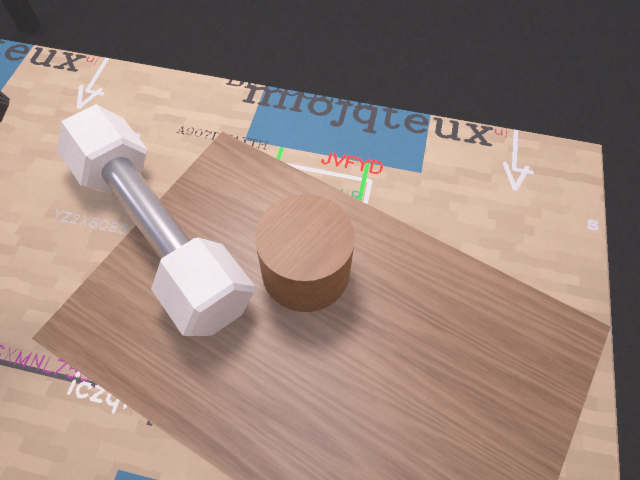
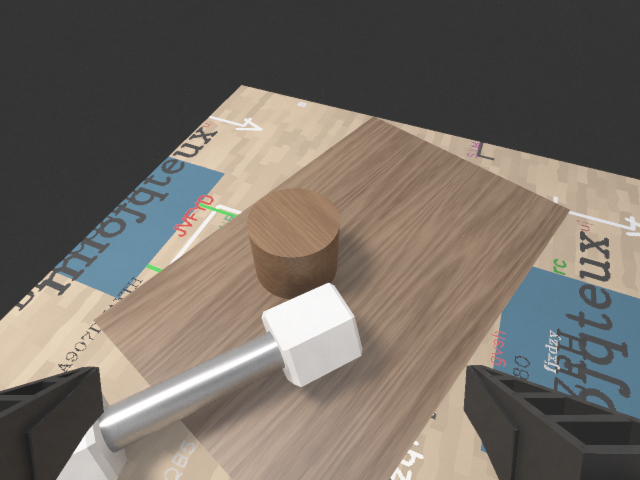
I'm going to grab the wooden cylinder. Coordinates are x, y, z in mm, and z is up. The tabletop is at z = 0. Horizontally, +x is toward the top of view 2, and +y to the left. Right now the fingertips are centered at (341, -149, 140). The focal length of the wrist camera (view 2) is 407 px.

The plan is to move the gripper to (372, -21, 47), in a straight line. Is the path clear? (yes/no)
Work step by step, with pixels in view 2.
Path of the gripper's tip: (283, 388) to (52, 392)
Height above the table: 140 mm to 47 mm
Nothing is in the way.
Answer: yes

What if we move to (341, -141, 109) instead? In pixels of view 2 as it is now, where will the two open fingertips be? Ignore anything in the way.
(114, 420) and (417, 418)
